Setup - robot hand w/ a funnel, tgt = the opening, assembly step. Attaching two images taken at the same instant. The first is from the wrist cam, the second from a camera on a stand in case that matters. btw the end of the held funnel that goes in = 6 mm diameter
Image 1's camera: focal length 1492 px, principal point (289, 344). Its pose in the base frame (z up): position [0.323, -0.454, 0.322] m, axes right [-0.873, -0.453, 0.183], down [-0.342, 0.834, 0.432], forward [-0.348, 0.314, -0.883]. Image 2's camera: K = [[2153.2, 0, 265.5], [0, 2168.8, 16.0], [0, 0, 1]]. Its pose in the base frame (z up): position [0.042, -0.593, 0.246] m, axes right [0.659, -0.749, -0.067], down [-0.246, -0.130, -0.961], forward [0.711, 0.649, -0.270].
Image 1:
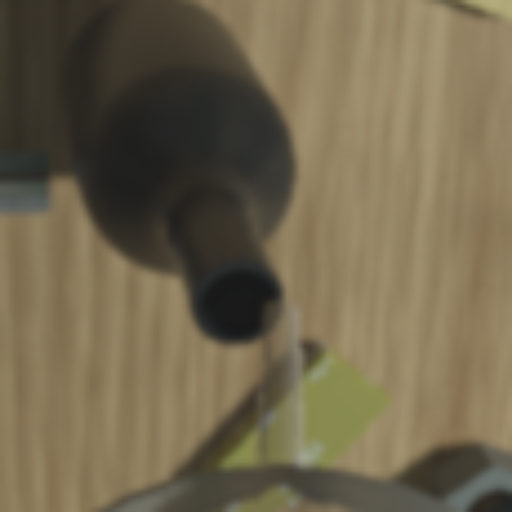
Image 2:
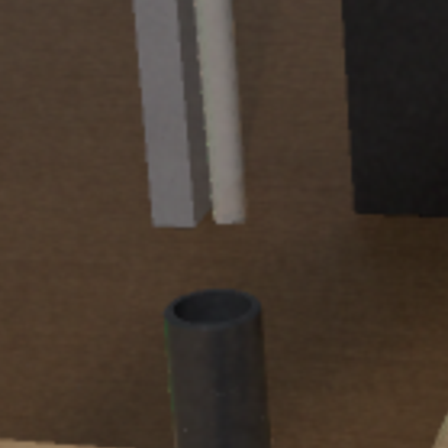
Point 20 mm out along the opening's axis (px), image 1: (260, 362)
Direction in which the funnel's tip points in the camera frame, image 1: [0.00, -0.49, 0.87]
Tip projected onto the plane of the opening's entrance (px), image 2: (238, 318)
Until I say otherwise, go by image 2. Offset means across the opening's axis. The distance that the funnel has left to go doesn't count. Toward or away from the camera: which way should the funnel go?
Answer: Away from the camera
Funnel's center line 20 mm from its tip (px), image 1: (280, 387)
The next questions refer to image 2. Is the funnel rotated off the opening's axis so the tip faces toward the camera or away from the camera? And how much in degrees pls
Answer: 11° toward
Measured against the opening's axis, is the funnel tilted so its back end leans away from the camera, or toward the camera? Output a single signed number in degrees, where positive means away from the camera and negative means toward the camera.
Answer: 11
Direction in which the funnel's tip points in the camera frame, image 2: [0.08, 0.99, 0.08]
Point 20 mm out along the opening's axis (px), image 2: (202, 179)
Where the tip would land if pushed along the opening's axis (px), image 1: (262, 272)
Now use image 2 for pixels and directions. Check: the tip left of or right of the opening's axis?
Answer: Right
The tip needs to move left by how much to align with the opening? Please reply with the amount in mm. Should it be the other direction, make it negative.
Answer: 3.7
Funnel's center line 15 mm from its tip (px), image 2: (222, 117)
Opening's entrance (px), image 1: (238, 304)
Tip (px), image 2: (230, 220)
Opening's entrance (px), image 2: (212, 307)
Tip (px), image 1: (280, 314)
